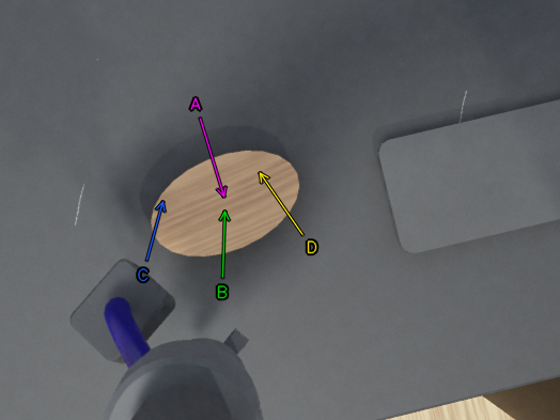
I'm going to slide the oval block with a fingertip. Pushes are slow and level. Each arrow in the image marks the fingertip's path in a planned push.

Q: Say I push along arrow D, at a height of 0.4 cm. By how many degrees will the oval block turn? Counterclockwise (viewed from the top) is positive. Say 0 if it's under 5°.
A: 28

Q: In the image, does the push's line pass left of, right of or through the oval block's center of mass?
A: Right of it

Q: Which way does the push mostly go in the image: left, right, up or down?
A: up

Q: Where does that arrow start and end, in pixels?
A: From (302, 234) to (260, 173)
